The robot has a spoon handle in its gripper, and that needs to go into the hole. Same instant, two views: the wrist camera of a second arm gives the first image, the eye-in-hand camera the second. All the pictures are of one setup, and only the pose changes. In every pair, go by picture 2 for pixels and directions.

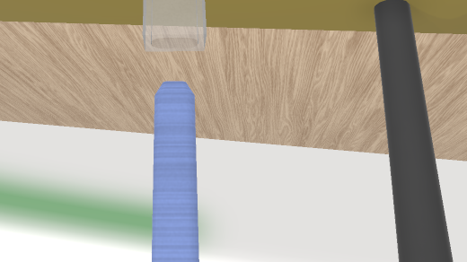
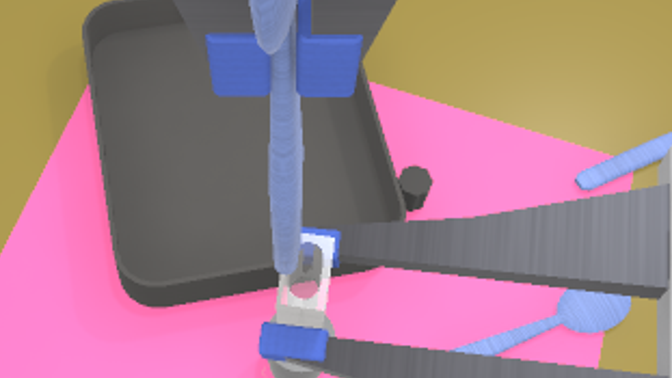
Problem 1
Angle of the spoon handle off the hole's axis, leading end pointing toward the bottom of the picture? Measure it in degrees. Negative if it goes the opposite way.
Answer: 0
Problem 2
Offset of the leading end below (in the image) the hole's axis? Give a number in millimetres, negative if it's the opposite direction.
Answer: -0.8
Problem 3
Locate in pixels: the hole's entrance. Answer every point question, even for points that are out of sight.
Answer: (305, 270)

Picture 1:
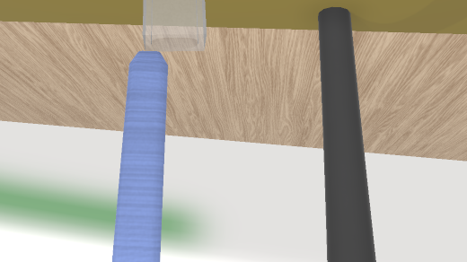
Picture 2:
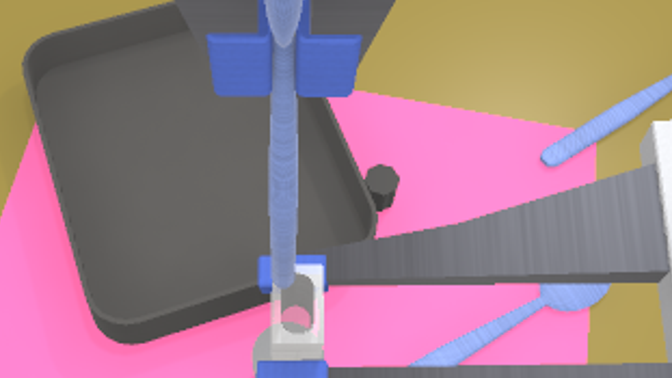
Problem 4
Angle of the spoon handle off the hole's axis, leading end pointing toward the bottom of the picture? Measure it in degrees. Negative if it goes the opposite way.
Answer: 2
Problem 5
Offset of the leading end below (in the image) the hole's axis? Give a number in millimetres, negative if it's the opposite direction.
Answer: -7.9
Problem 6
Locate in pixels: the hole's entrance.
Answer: (297, 303)
